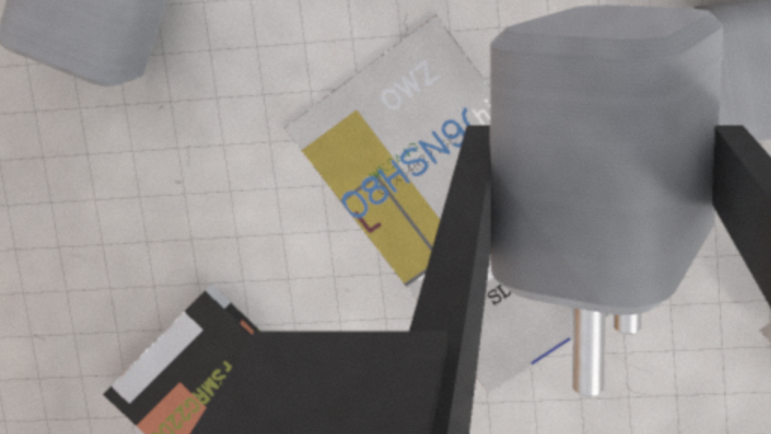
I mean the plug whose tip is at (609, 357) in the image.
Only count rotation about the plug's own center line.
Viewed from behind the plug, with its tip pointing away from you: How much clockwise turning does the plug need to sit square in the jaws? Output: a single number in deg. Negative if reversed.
-22
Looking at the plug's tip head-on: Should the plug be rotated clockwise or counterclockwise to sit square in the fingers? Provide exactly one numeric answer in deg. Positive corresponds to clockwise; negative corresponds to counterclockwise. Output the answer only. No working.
22
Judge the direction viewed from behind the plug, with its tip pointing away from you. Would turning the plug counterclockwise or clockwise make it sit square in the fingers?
Counterclockwise
